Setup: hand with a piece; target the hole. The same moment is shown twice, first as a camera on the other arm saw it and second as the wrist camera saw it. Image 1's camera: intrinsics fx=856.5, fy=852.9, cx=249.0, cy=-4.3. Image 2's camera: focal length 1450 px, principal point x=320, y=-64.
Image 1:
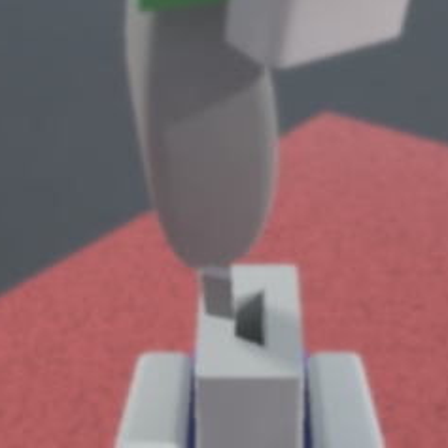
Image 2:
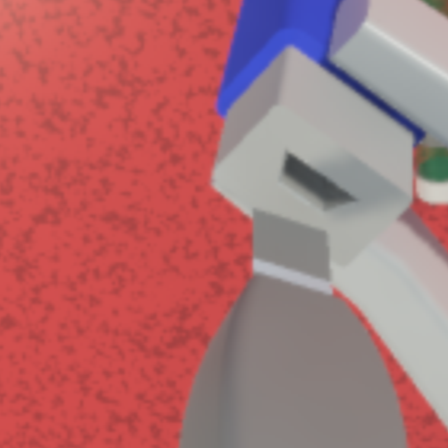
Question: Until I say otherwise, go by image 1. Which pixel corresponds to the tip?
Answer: x=214, y=294
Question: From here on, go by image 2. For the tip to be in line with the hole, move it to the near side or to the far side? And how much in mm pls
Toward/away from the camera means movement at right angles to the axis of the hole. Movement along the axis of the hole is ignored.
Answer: 3.5 mm to the near side
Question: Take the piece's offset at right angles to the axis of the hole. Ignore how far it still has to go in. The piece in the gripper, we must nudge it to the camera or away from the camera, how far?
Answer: To the camera, 3.5 mm.
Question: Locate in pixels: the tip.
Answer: x=284, y=229
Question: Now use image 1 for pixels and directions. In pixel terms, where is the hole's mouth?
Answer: x=249, y=316
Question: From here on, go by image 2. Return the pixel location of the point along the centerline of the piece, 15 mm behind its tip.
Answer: x=288, y=336
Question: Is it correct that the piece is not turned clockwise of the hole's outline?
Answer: Yes
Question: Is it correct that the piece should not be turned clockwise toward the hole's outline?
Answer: No
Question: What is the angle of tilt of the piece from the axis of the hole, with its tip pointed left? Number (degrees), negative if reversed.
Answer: 7.6
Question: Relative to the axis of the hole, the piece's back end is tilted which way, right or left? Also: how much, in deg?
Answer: 7.6° right
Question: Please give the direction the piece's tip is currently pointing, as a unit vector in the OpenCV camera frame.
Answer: [-0.05, -0.54, 0.84]
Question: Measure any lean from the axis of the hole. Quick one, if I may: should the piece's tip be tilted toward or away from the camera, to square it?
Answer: Away
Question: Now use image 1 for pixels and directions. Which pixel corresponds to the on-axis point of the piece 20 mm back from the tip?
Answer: x=204, y=173
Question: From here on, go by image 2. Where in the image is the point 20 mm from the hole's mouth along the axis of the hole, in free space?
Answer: x=296, y=308
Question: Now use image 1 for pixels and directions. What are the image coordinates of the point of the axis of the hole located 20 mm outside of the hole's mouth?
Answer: x=249, y=179
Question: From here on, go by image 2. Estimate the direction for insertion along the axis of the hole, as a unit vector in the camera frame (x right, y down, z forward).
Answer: [0.07, -0.42, 0.90]
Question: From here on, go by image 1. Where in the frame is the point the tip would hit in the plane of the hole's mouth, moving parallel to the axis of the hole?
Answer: x=214, y=315
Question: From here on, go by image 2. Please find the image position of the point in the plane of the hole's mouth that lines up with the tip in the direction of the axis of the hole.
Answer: x=286, y=211
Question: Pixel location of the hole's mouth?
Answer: x=312, y=187
